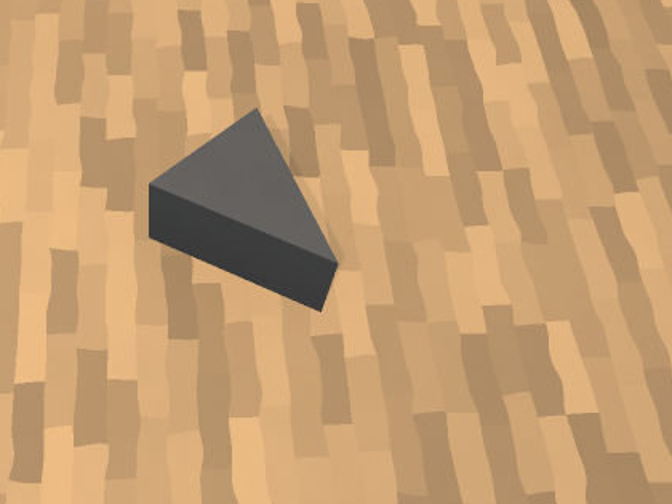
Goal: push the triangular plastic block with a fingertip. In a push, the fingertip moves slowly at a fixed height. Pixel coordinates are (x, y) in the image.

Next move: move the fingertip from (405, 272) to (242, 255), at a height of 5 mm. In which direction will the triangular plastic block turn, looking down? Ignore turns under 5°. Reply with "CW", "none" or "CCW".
CW
